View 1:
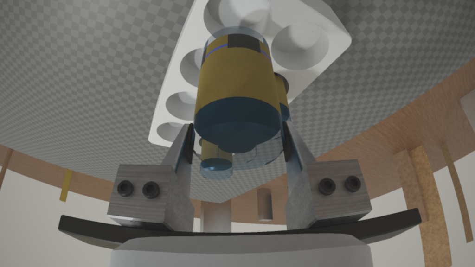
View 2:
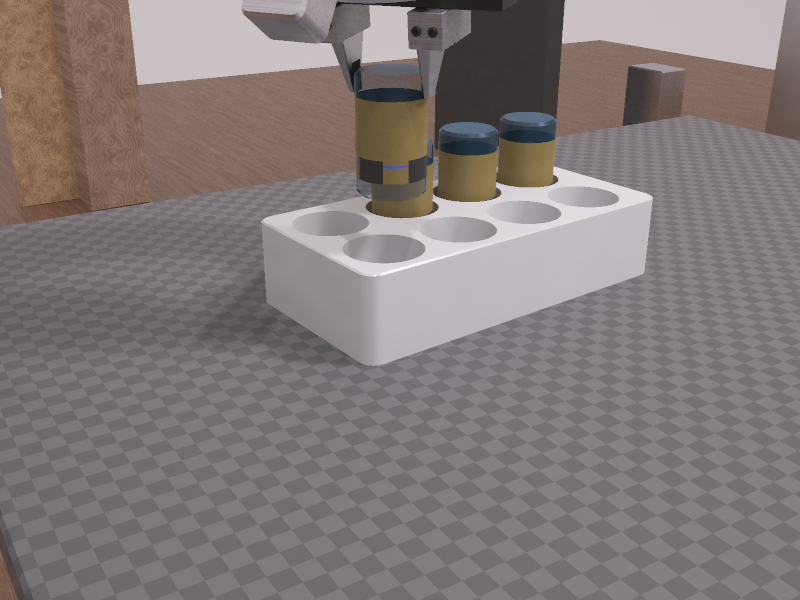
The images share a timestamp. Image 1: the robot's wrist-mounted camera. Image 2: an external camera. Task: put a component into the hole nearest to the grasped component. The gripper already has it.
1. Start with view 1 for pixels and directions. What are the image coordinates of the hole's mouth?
(237, 17)
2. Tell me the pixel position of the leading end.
(236, 51)
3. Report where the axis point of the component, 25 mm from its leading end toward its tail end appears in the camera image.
(236, 82)
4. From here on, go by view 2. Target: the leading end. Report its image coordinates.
(391, 192)
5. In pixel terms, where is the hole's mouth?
(384, 248)
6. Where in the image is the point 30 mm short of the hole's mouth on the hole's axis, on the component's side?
(383, 193)
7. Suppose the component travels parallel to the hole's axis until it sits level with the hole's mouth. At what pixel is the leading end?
(391, 244)
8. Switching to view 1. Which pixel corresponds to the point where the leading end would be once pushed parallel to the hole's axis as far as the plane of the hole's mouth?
(235, 26)
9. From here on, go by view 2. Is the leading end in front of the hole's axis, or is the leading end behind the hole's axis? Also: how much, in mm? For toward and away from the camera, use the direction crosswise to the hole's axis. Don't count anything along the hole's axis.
5 mm behind
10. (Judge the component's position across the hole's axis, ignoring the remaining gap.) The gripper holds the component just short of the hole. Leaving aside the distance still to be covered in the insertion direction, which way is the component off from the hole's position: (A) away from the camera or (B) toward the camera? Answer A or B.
A
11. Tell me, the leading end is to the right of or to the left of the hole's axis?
right
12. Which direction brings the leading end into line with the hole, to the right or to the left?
left
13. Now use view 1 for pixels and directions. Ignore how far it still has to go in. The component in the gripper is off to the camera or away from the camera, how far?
Away from the camera, 7 mm.
